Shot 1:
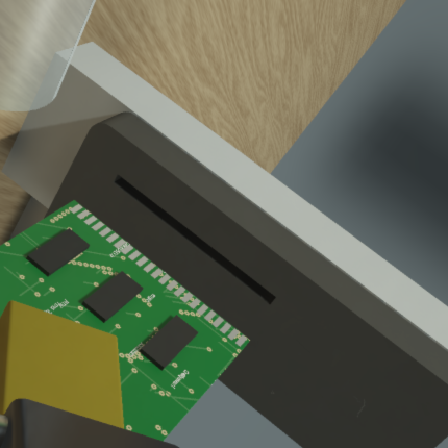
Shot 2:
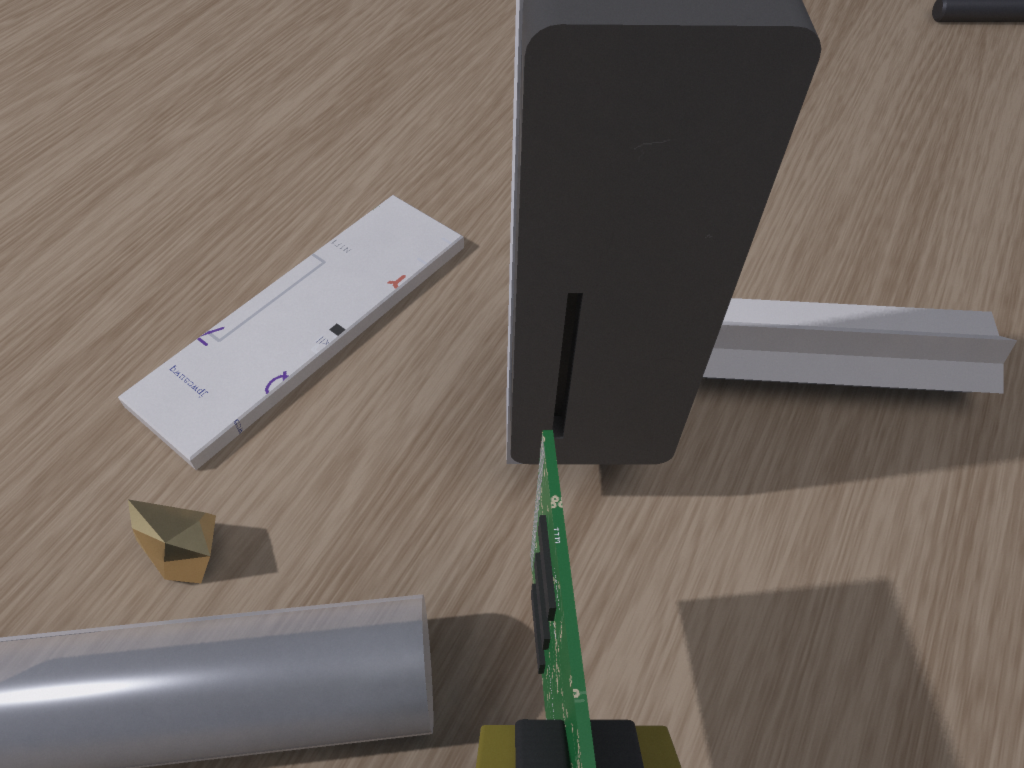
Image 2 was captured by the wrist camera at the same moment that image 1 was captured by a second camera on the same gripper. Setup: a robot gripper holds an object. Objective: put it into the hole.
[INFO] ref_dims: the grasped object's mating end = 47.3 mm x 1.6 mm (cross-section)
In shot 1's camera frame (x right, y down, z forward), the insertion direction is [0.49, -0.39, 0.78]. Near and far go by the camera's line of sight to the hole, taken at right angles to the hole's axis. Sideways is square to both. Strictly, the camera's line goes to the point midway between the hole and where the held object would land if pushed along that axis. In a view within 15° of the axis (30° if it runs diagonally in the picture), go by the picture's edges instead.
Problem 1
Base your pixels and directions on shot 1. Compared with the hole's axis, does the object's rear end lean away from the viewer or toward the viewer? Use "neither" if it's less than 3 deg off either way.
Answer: away
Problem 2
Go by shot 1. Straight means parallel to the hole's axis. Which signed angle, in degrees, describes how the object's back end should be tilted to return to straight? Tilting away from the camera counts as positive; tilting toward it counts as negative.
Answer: -4°
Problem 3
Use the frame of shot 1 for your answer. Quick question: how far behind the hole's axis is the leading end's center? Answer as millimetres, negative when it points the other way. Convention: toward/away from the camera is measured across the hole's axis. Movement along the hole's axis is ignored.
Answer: -7
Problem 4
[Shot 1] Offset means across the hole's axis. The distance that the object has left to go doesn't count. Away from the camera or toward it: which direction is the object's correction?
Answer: Away from the camera.
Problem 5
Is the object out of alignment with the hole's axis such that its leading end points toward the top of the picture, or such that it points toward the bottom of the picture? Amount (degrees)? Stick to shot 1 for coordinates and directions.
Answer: up, 1 deg
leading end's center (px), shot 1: (158, 270)
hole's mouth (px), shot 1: (192, 238)
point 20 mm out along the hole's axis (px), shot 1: (155, 267)
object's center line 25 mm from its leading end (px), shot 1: (96, 323)
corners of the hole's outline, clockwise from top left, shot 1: (117, 174), (276, 297), (269, 305), (112, 182)
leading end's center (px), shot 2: (539, 501)
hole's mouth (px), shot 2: (565, 374)
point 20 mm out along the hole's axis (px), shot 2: (570, 461)
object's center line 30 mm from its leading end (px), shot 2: (559, 677)
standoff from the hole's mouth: 30 mm
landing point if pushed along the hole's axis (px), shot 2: (535, 366)
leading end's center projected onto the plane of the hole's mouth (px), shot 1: (214, 226)
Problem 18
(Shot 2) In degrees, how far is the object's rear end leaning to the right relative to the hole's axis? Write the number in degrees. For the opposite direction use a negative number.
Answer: 4
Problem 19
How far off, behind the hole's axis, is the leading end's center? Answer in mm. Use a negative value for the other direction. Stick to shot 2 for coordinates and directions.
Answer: -3
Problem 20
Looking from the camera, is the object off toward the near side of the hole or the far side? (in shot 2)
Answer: Near side
